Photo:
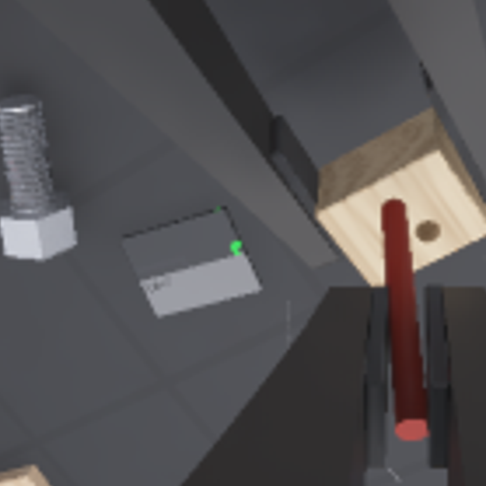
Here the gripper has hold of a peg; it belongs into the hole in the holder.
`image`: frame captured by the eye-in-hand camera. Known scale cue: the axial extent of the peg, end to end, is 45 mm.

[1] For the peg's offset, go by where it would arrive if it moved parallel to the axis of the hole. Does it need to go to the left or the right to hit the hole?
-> right
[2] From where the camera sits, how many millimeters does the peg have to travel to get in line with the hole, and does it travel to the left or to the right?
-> 5.5 mm, to the right
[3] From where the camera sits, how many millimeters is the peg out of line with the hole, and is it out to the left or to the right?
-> 5.5 mm, to the left
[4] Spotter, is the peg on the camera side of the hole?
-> Yes
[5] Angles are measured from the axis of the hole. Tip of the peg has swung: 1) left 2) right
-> 1
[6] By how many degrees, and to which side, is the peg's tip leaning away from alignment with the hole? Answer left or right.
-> 3 degrees, left
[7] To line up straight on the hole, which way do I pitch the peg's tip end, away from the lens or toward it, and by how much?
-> Away from the lens, 4°
